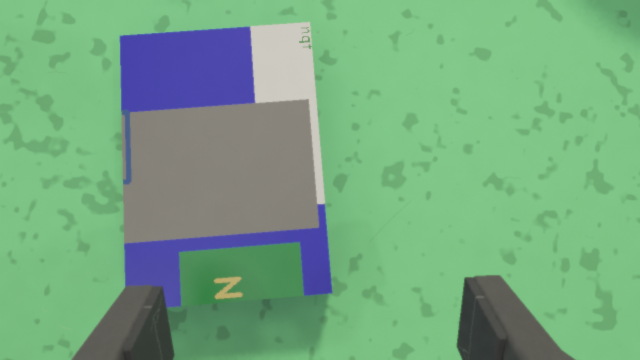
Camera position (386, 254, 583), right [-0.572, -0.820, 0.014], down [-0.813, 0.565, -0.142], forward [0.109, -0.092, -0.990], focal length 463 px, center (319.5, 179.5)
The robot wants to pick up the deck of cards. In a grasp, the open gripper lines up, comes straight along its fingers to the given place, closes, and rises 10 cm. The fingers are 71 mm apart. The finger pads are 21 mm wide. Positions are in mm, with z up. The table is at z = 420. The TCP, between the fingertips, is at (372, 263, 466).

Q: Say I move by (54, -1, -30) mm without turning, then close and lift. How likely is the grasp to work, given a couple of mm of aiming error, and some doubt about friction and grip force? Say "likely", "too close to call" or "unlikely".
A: likely
